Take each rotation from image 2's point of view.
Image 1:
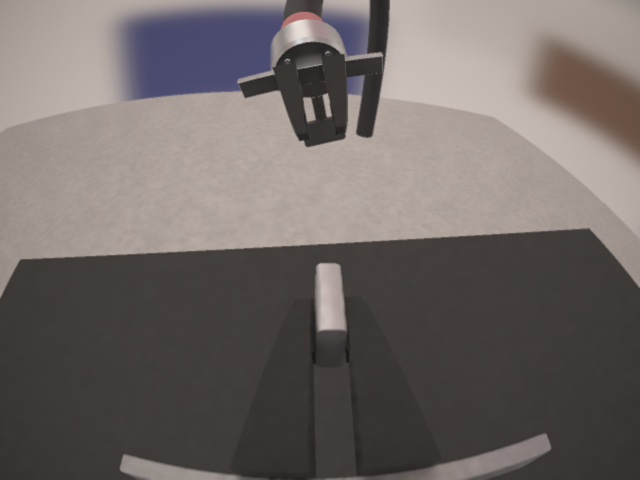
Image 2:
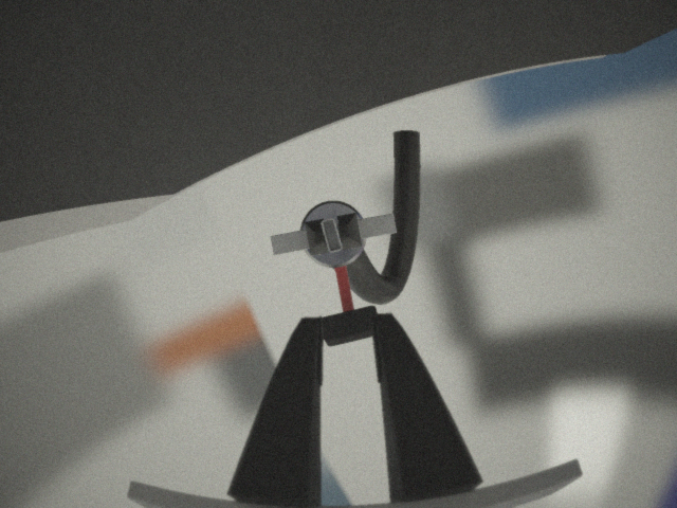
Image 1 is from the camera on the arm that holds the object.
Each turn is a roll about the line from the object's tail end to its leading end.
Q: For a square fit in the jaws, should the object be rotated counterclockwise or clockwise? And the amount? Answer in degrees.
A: clockwise, 5°
